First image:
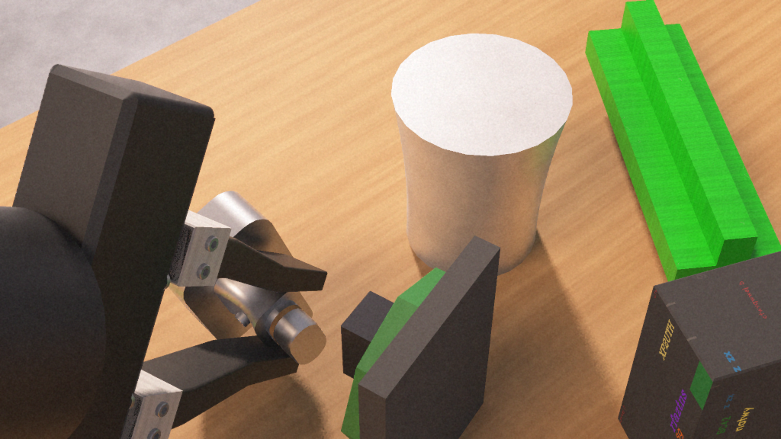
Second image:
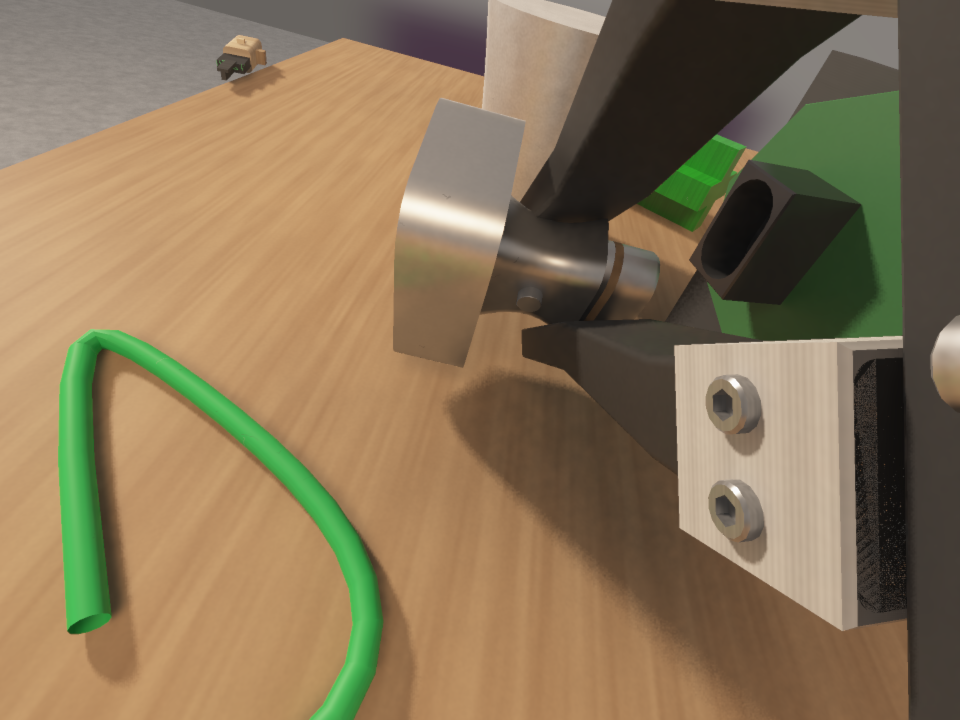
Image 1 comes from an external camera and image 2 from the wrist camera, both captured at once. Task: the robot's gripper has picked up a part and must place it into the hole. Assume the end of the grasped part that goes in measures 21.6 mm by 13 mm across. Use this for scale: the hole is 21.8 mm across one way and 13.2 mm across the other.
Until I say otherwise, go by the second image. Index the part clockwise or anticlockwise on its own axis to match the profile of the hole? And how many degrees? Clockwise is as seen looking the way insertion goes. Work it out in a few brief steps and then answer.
Across its tip, its midline runs from [636, 273] to [637, 316]
Matched to the hole, that would run from [633, 279] to [641, 310]
So it's rolled about 18° clockwise
=> anticlockwise, 18°
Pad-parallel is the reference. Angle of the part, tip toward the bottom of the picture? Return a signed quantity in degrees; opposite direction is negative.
16
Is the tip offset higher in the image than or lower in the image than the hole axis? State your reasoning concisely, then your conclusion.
Tip at [637, 294], hole at [733, 231]
Gap along the axis ≈ 16.8 mm
Pushed straight in, it lands at [700, 299]
Its miss has a component of 71.9 px toward the bottom of the picture
Scale that way ≈ 4.62 px/mm
Offset = 71.9 / 4.62 = 15.6 mm
=> lower
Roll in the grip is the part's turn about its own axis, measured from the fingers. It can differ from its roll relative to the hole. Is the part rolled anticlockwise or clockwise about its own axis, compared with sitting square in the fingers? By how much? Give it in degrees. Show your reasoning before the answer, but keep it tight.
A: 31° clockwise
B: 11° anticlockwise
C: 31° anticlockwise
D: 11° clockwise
Across its tip, its midline runs from [636, 273] to [637, 316]
Square in the fingers, that would run from [643, 267] to [630, 320]
So it's rolled about 31° anticlockwise
=> C
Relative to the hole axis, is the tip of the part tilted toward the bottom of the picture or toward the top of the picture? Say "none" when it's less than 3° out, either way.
down
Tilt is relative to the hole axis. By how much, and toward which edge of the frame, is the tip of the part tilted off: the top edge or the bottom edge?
8° toward the bottom edge
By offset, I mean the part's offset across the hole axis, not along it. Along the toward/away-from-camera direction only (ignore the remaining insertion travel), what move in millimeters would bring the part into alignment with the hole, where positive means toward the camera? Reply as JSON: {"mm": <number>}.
{"mm": 5.5}
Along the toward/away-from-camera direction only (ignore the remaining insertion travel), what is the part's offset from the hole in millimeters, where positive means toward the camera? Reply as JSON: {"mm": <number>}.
{"mm": -5.5}
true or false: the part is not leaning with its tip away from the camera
true
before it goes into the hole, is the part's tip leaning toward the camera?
yes
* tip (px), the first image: [308, 345]
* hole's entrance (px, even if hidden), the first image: [355, 332]
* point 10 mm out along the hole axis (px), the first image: [329, 318]
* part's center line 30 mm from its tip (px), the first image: [251, 290]
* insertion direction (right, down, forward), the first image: [0.84, 0.40, -0.36]
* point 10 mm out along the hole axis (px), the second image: [694, 226]
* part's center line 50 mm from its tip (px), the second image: [420, 239]
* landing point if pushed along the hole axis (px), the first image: [351, 368]
